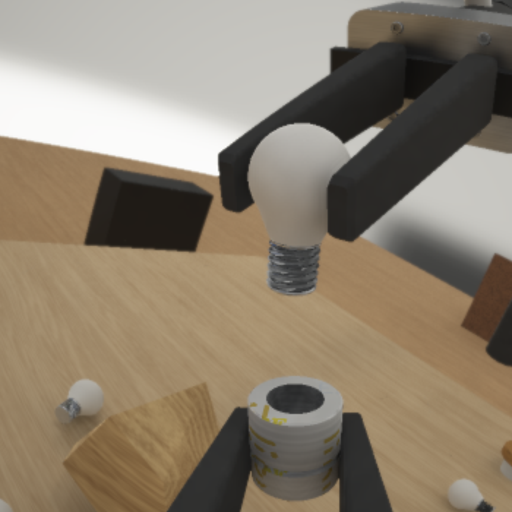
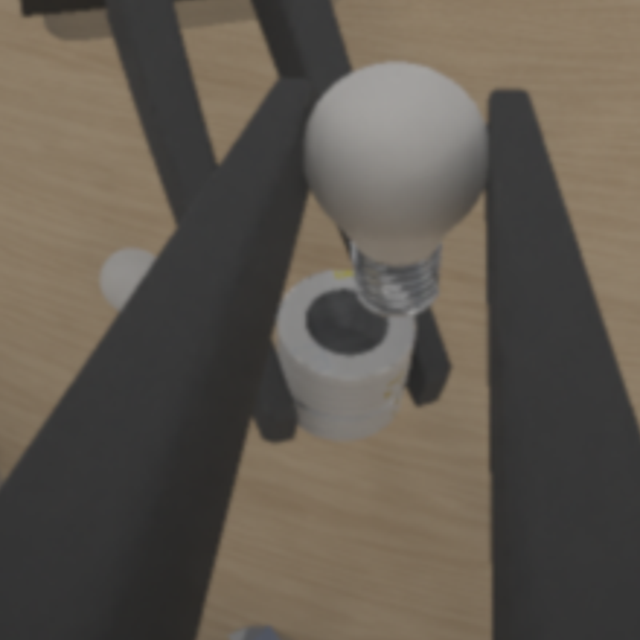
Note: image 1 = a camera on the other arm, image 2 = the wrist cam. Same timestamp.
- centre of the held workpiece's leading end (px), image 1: [291, 286]
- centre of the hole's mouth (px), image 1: [295, 398]
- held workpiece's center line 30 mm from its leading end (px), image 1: [302, 157]
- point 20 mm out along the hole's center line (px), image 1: [296, 318]
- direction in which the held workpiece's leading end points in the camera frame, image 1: [-0.11, 0.92, 0.37]
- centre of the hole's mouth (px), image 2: [347, 321]
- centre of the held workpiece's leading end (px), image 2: [396, 286]
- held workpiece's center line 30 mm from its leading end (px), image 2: [396, 130]
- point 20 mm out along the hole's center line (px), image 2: [355, 247]
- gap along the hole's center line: 23.6 mm
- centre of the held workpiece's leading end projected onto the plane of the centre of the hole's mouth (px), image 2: [382, 371]
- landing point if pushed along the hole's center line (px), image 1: [290, 375]
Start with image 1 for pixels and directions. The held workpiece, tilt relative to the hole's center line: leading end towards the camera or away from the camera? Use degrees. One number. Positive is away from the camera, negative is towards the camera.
5
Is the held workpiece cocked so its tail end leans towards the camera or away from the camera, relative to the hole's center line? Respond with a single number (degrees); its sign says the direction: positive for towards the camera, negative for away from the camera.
5
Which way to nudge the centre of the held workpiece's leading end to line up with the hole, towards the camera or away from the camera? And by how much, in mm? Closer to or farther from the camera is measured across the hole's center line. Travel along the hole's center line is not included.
towards, 10.8 mm
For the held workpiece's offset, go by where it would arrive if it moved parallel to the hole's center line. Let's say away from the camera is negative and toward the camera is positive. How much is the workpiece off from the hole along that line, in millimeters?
-10.8 mm
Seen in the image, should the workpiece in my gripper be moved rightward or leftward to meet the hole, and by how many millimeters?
Rightward, 1.2 mm
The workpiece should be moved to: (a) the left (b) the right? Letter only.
b
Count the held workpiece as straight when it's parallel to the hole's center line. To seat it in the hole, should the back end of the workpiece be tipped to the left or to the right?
left
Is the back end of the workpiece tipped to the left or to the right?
right
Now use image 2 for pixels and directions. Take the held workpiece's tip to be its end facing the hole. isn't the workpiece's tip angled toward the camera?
yes
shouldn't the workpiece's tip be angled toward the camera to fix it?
no
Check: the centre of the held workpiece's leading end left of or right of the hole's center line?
right
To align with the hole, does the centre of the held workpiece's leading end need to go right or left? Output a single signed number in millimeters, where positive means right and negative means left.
-6.5
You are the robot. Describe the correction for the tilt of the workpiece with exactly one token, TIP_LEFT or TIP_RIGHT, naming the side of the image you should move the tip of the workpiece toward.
TIP_LEFT
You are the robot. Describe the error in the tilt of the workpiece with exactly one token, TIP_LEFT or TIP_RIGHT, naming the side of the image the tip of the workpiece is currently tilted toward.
TIP_RIGHT
